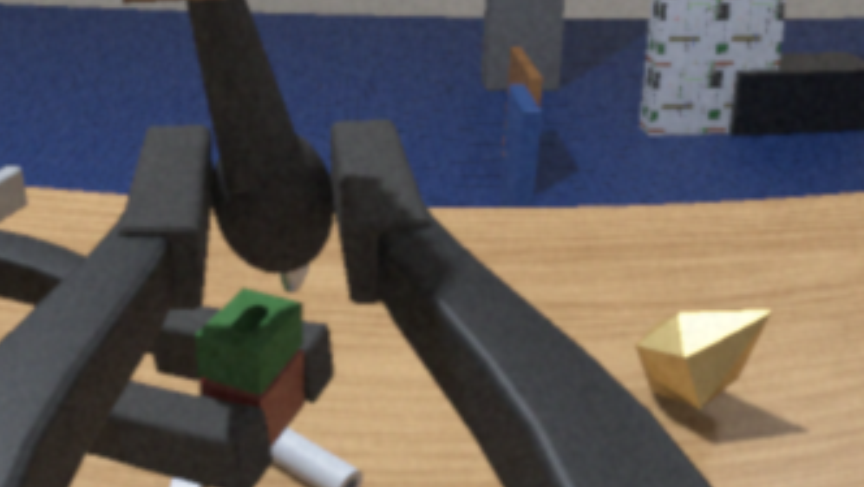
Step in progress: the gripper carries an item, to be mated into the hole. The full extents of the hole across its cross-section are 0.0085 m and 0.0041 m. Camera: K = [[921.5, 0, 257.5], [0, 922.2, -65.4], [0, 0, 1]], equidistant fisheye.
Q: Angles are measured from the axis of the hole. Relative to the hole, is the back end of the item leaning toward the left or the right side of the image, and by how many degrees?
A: Toward the left side, 12 degrees
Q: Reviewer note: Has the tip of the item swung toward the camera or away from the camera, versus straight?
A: The tip has swung 11° away from the camera.
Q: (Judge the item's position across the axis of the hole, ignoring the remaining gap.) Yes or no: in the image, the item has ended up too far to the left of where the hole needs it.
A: No
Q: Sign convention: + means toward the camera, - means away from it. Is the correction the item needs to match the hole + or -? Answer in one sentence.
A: The correction is +.
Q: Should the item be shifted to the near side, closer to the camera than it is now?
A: Yes
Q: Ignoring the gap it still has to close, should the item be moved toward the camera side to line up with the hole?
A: Yes
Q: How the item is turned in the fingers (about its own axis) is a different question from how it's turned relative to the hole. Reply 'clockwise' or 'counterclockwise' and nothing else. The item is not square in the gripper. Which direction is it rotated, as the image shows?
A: clockwise
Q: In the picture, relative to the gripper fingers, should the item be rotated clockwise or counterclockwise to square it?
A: It should be rotated counterclockwise.
